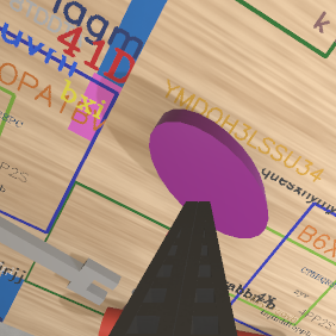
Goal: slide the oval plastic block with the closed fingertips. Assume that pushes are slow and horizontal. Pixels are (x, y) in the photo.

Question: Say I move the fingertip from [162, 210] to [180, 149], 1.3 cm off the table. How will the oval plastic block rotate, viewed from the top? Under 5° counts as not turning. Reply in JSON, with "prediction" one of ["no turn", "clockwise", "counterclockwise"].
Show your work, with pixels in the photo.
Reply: In the photo, it goes mostly up.
The center of mass is at [212, 174].
The push's line passes left of the center of mass.
Pushing up, left of the center of mass, turns it clockwise.
Answer: {"prediction": "clockwise"}
